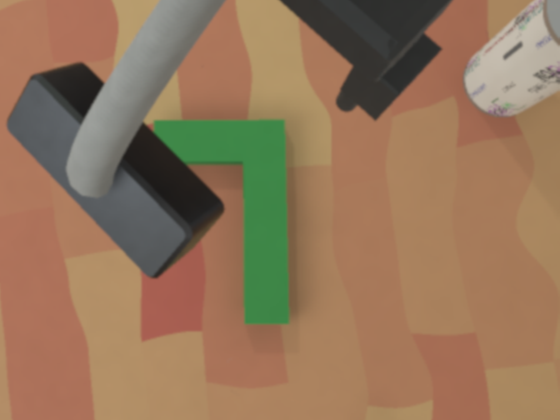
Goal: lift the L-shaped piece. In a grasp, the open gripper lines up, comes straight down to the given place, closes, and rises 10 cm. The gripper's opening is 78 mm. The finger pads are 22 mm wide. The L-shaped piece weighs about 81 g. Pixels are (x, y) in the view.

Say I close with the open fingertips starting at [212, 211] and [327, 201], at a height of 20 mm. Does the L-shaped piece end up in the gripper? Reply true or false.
false
